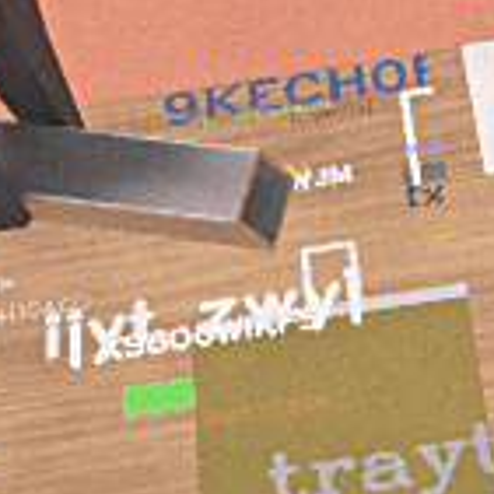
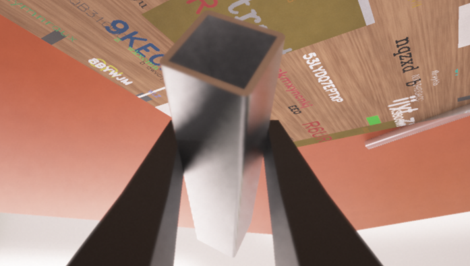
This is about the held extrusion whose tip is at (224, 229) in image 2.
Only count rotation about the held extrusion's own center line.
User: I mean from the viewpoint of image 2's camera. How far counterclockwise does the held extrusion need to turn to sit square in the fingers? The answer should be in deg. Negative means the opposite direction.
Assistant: 27

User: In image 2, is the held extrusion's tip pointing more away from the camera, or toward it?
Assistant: away
